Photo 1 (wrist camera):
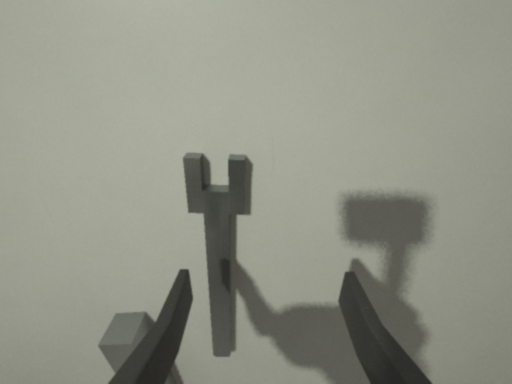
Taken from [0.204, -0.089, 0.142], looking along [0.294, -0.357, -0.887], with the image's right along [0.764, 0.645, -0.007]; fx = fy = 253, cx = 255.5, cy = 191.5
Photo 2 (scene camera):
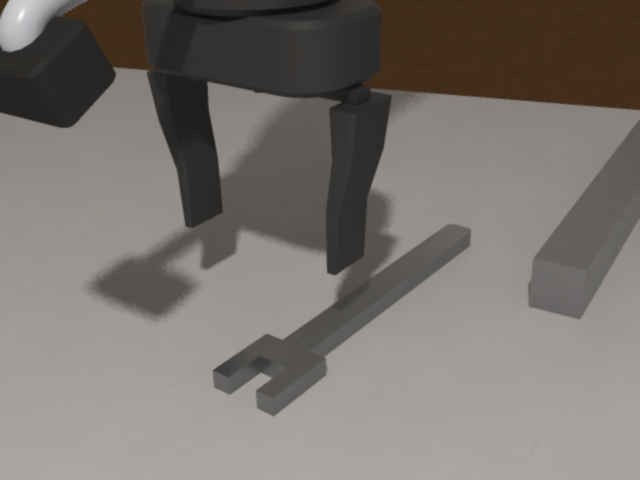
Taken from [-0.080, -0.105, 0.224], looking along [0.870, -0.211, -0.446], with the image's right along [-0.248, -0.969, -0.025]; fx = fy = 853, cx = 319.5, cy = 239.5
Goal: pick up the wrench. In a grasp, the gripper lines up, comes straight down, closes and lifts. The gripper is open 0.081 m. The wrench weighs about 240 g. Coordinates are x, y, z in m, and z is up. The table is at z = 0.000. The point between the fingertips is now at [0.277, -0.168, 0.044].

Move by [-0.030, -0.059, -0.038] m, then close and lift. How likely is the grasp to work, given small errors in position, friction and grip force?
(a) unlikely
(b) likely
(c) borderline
c
